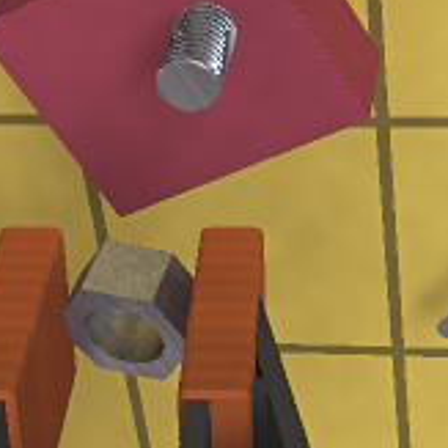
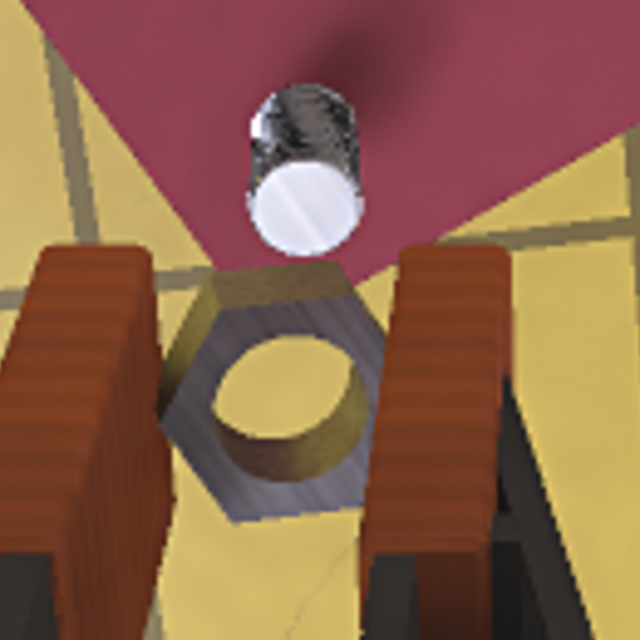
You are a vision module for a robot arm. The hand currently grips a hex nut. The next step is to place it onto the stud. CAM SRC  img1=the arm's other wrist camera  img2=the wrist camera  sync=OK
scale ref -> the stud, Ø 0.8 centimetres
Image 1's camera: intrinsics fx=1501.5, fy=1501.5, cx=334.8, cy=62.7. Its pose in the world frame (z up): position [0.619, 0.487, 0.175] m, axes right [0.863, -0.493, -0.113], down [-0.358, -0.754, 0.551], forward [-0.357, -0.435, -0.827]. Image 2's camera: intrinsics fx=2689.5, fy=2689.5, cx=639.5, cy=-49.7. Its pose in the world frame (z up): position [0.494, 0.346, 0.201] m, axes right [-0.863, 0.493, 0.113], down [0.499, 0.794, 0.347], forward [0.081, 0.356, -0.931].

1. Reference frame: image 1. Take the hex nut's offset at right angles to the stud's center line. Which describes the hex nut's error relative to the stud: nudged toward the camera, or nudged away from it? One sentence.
It's nudged away from the camera.
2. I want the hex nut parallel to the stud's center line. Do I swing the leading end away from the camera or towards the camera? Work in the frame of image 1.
Away
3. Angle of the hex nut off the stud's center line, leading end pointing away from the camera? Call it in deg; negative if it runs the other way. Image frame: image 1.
-10.4
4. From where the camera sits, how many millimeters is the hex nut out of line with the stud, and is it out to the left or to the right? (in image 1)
2.7 mm, to the right
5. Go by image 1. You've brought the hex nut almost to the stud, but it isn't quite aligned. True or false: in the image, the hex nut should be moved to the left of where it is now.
True
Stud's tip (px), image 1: (187, 86)
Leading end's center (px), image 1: (146, 285)
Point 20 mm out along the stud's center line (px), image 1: (152, 189)
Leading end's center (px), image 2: (277, 368)
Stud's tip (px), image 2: (305, 208)
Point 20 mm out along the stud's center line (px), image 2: (304, 347)
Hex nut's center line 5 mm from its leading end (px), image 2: (287, 398)
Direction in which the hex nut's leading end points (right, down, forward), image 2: [-0.25, -0.20, 0.95]
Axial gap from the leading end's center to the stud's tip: 30.4 mm
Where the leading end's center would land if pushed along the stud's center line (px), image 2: (282, 152)
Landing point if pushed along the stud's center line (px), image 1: (200, 116)
